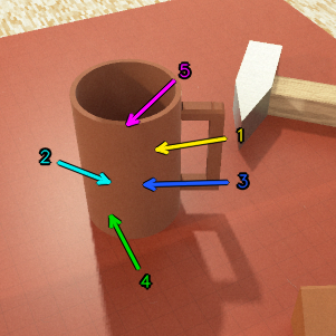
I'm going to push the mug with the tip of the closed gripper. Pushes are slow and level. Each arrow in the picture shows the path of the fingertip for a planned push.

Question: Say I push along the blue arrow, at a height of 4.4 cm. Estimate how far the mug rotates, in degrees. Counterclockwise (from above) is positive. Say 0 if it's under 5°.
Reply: -19
